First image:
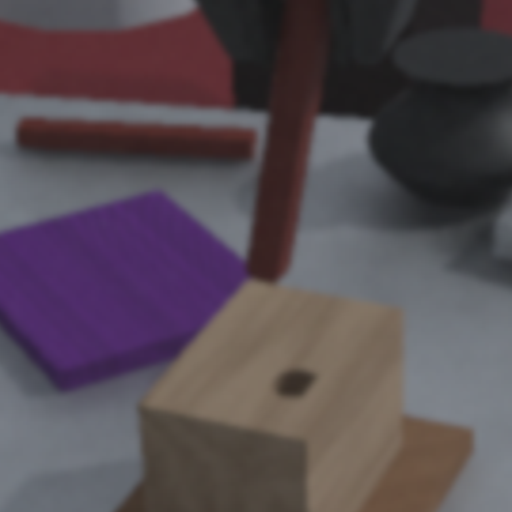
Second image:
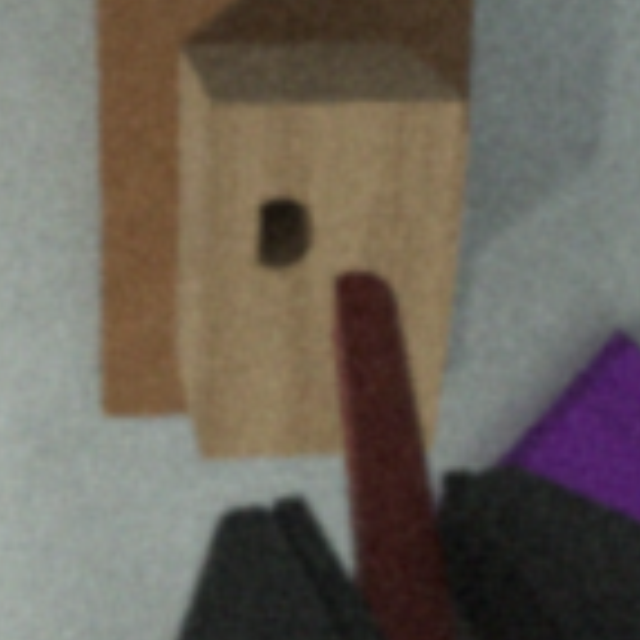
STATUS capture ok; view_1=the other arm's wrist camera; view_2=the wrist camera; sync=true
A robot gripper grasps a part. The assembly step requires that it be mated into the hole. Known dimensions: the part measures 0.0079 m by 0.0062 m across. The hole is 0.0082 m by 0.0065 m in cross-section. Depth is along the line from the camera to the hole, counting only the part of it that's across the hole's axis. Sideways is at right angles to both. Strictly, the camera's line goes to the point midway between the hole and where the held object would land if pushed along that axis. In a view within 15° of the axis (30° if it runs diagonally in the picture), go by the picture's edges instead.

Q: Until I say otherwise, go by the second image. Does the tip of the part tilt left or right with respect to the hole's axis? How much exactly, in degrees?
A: Right, 10 degrees
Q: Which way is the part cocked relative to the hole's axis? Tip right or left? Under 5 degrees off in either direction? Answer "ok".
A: Right
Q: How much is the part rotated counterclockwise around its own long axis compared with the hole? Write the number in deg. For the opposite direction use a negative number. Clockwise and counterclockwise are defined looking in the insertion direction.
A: 3
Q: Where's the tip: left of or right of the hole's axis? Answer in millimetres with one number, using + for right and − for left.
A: 3.3
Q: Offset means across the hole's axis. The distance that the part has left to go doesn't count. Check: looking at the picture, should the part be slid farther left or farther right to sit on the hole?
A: Farther left
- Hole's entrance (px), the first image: (295, 383)
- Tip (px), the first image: (269, 272)
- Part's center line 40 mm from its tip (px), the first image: (311, 18)
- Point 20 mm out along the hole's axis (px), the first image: (292, 271)
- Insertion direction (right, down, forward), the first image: [0.01, 0.79, 0.62]
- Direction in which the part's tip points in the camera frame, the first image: [-0.16, 0.79, 0.59]
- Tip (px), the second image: (356, 306)
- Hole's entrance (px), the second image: (280, 233)
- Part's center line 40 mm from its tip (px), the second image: (393, 595)
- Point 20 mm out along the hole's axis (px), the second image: (319, 312)
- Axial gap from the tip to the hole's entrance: 19.2 mm
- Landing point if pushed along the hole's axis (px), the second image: (314, 232)
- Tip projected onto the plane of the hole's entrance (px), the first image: (273, 379)
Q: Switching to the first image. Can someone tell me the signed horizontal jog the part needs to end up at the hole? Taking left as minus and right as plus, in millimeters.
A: +3.5 mm
